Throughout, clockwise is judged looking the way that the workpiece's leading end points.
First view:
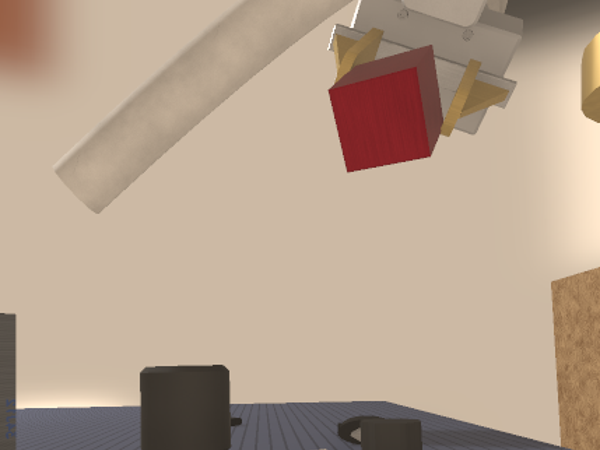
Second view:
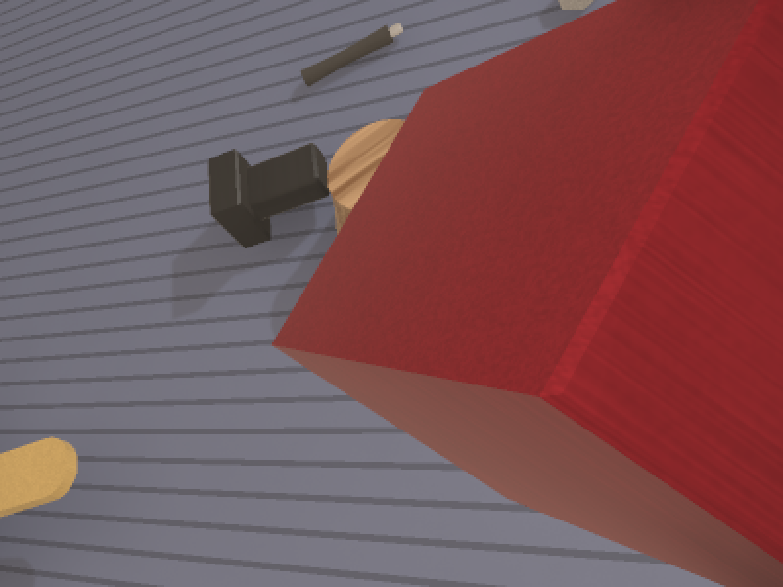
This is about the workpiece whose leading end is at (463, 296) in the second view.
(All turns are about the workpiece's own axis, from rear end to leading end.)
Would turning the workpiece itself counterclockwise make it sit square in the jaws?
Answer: yes
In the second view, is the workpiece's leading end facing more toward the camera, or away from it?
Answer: away
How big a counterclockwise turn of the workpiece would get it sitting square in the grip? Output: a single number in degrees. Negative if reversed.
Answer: 32
